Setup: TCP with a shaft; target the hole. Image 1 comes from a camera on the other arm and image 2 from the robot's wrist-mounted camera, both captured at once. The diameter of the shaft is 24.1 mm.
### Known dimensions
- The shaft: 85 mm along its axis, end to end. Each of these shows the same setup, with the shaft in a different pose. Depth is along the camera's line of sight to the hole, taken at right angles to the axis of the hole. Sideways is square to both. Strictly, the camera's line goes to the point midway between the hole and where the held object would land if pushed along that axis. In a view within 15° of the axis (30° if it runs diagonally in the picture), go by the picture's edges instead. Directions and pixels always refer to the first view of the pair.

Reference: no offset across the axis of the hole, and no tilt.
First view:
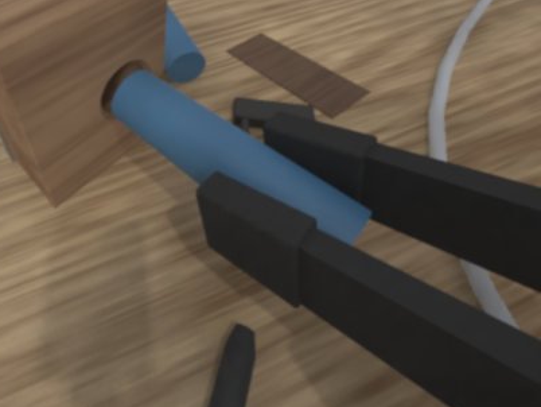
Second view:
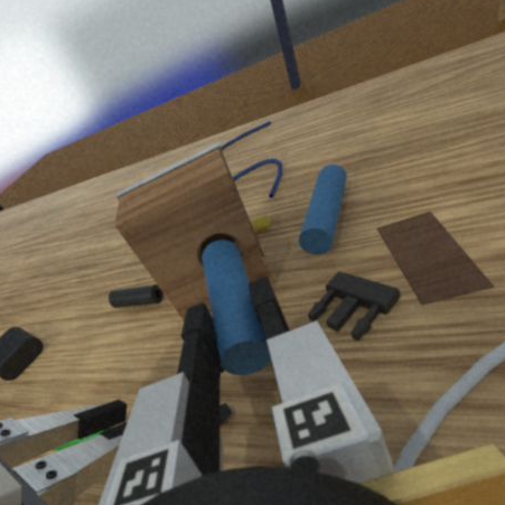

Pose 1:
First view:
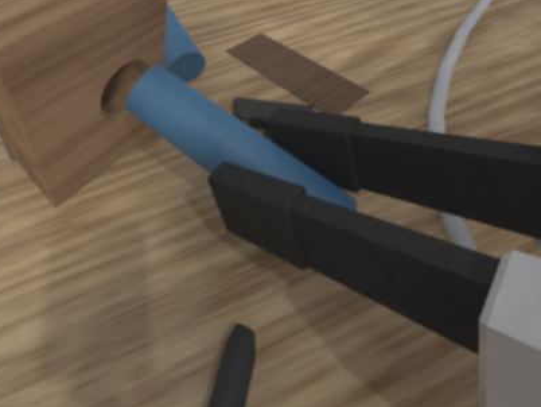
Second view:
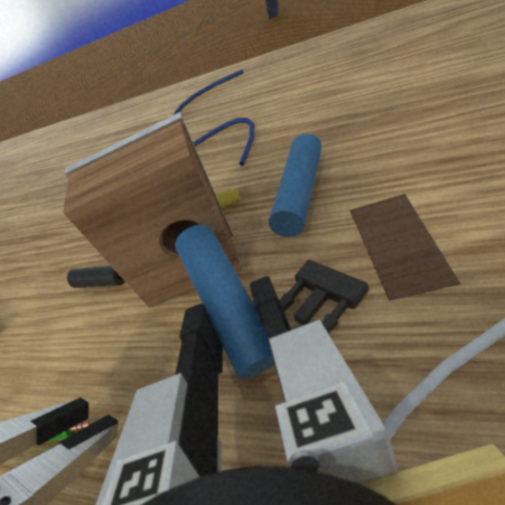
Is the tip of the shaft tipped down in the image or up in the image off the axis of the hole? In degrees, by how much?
Up, 1.4 degrees
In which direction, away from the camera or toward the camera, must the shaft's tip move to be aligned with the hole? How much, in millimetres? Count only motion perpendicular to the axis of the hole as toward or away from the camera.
Toward, 3.6 mm
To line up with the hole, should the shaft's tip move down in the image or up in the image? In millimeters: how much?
Down, 5.2 mm
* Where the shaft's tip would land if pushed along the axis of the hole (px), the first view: (137, 83)
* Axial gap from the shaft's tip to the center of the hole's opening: 3.7 mm

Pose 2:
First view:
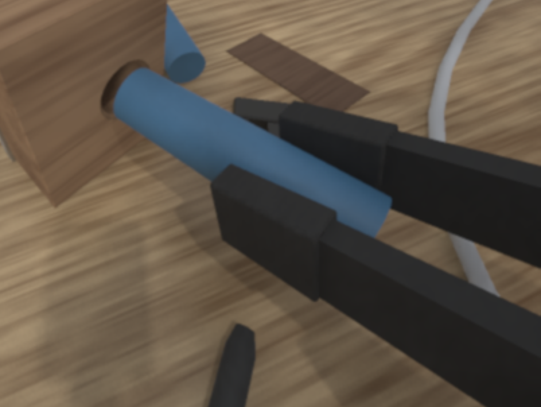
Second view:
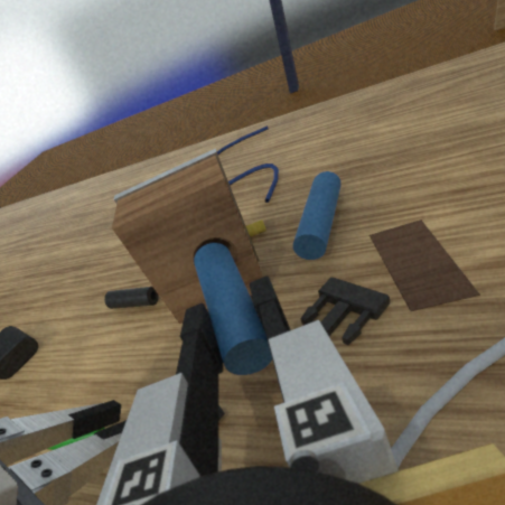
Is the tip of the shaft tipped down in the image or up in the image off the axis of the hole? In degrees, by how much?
Down, 3.7 degrees
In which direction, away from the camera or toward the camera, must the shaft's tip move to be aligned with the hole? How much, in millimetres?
Away, 3.5 mm
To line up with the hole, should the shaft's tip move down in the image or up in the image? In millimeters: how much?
Down, 0.5 mm
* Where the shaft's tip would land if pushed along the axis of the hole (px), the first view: (123, 87)
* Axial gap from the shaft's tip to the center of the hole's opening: 6.1 mm

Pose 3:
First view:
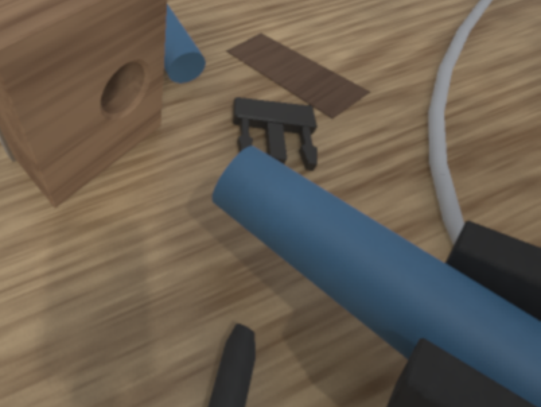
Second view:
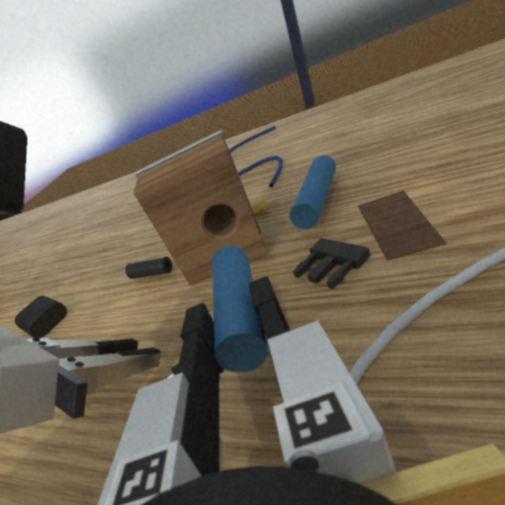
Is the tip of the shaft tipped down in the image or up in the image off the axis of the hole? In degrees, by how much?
Down, 0.9 degrees
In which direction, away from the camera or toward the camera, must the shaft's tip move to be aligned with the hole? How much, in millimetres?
Toward, 2.9 mm
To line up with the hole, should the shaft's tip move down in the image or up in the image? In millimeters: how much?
Up, 2.1 mm
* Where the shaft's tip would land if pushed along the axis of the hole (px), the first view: (126, 96)
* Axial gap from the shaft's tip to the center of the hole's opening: 54.8 mm
